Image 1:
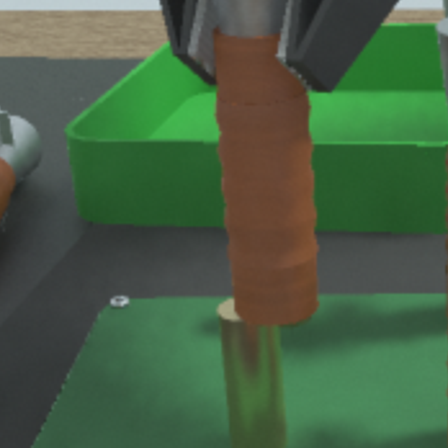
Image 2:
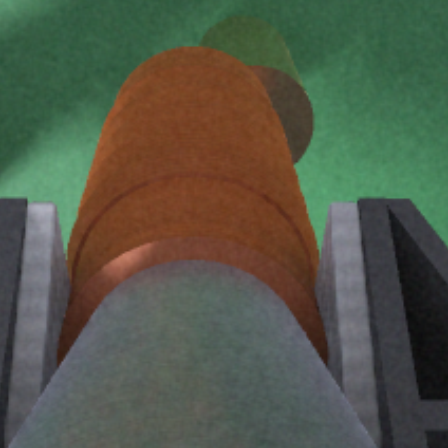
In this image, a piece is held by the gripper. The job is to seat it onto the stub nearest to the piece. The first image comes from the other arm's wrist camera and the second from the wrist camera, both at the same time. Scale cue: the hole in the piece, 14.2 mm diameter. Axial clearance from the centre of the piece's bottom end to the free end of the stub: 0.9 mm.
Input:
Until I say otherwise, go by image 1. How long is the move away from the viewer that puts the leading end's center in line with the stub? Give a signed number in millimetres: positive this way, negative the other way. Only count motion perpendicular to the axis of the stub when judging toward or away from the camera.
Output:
+3.1
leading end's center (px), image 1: (276, 307)
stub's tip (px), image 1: (247, 307)
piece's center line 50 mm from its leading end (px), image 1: (259, 71)
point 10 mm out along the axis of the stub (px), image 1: (244, 264)
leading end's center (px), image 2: (192, 126)
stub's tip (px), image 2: (254, 123)
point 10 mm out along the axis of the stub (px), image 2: (260, 148)
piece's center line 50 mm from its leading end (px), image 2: (192, 310)
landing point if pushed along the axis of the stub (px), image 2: (192, 124)
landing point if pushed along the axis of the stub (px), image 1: (277, 311)
